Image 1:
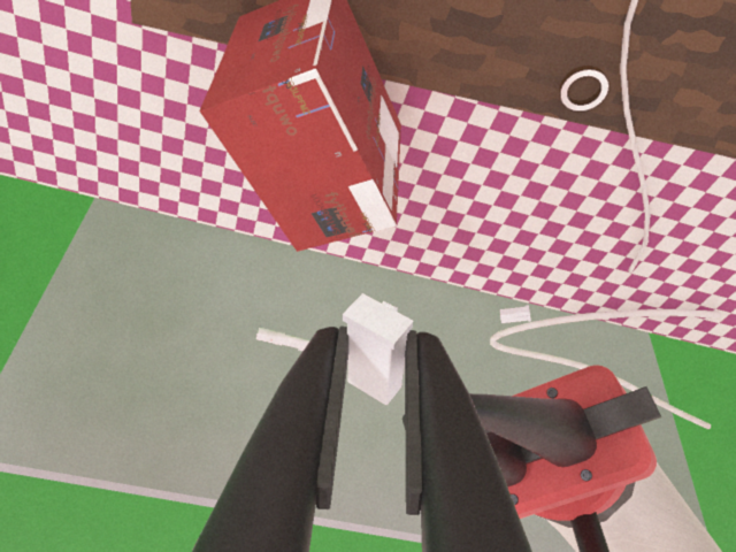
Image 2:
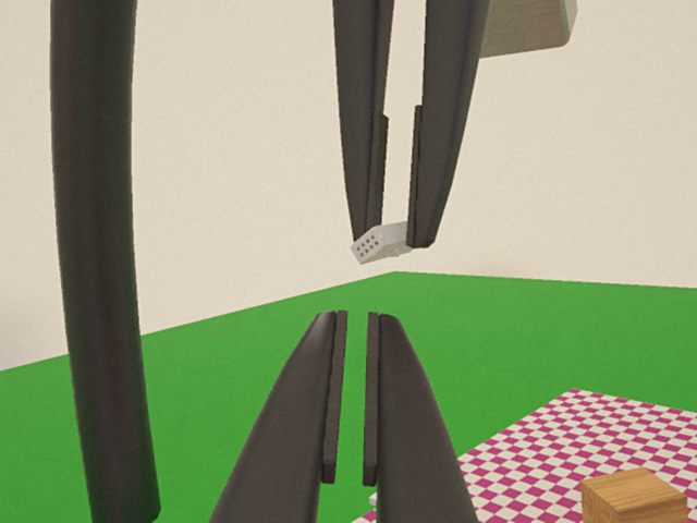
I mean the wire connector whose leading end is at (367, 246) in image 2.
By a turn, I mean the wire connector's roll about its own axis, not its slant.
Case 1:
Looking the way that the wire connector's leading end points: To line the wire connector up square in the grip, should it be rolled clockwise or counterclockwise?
counterclockwise
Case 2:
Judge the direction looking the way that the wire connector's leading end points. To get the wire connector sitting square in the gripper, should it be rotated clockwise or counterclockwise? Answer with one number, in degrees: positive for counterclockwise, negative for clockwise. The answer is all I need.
32.0
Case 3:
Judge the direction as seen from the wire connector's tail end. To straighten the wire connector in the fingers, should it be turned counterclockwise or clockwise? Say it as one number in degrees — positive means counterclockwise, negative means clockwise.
32.0
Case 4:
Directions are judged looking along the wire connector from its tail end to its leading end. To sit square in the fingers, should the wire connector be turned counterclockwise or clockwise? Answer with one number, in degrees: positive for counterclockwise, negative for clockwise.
32.0
